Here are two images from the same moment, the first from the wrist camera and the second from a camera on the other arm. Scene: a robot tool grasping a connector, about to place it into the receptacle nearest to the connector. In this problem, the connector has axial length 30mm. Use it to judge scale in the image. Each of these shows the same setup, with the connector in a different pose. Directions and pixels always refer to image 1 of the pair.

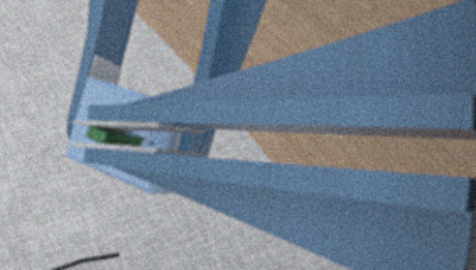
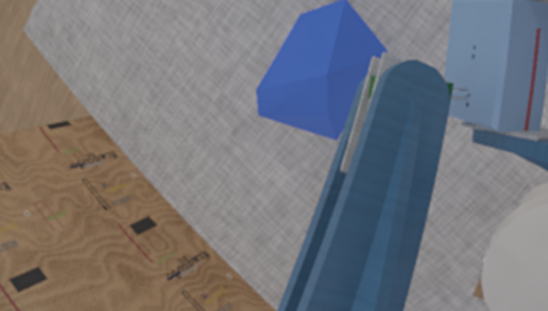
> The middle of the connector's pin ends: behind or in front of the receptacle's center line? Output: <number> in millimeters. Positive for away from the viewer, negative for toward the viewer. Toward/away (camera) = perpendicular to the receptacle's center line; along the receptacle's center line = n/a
1.7

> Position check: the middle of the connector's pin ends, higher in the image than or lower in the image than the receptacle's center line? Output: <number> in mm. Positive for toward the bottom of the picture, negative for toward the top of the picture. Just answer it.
-0.3

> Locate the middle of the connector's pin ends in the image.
(142,140)

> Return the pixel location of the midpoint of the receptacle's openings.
(148,141)

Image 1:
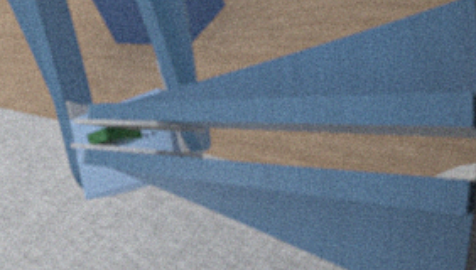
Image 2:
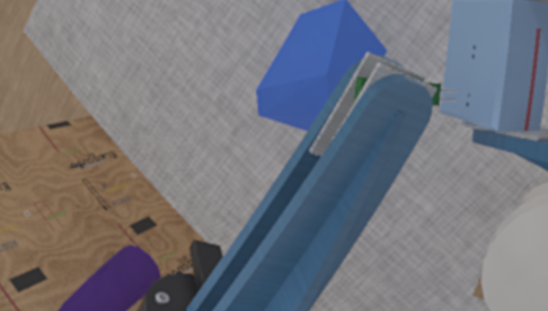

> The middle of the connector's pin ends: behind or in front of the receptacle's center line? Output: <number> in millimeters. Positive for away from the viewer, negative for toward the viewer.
1.0

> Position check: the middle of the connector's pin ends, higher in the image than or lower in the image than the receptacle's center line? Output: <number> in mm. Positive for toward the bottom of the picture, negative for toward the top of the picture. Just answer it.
0.3

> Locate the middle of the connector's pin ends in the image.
(141,135)

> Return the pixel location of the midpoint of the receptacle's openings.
(150,134)
